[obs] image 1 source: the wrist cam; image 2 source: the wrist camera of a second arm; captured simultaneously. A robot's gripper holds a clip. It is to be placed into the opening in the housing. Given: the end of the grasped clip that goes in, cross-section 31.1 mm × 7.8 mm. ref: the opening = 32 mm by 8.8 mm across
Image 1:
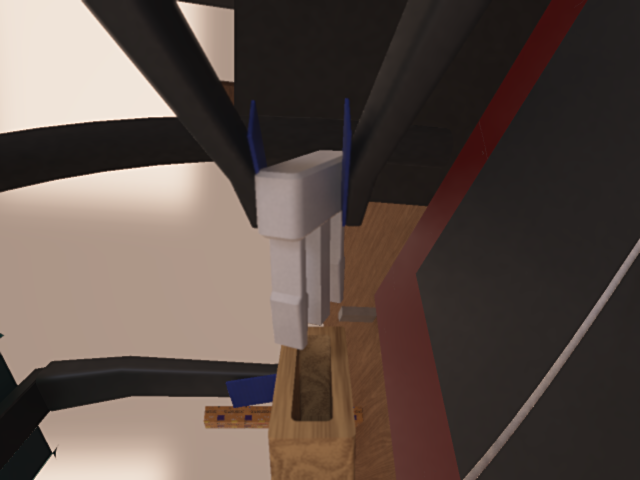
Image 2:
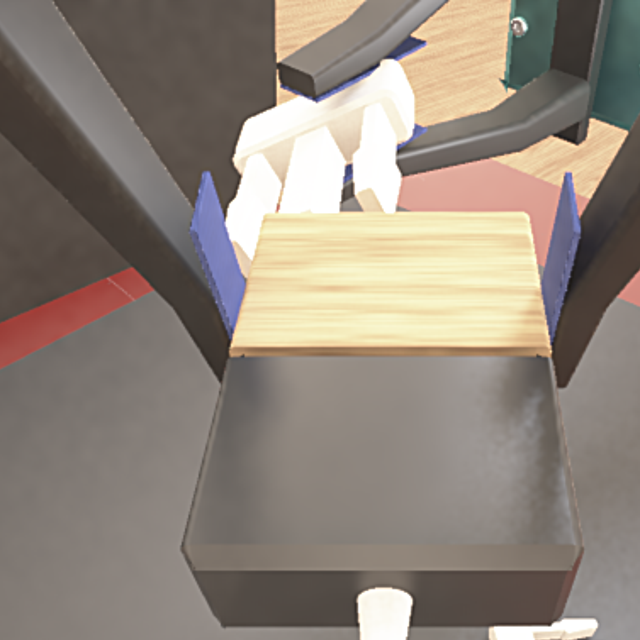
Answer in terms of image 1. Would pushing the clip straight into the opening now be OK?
Not yet. Twist the clip 23° counterclockwise, as seen from its rear end. Move the clip 15 mm towards the camera. Then slide it straight in.

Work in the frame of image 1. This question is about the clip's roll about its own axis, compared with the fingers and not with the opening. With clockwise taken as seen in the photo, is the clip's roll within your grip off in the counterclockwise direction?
No

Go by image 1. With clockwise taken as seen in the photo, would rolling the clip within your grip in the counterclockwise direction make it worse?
No

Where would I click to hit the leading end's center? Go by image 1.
(312, 318)

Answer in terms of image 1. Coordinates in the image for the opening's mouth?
(313, 371)

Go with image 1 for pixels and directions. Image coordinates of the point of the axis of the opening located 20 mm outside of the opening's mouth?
(311, 296)

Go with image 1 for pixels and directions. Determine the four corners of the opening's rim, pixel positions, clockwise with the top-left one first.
(298, 334), (330, 334), (333, 421), (290, 421)

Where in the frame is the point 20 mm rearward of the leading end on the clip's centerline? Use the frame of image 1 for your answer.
(311, 248)

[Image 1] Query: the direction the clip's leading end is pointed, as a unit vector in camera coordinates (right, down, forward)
[0.01, 0.94, 0.34]

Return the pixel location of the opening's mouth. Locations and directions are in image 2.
(397, 258)

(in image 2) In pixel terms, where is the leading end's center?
(305, 235)

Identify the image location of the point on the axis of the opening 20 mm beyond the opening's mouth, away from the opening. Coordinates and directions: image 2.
(399, 188)

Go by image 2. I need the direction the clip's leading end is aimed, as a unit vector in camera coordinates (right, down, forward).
[0.00, 0.75, -0.66]

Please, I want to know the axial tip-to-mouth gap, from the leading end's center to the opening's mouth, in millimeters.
6

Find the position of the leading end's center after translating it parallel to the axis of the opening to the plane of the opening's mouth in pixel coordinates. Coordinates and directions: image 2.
(301, 256)

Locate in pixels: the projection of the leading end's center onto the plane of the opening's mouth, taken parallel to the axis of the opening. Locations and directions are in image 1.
(312, 336)
